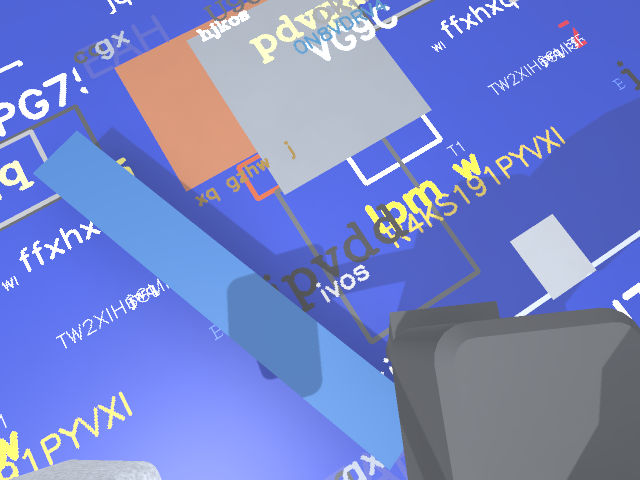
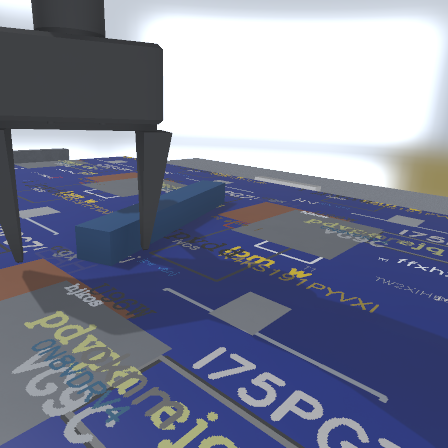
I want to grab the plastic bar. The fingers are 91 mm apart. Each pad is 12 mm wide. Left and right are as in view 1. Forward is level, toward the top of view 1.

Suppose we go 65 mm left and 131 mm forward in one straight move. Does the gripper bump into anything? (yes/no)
yes
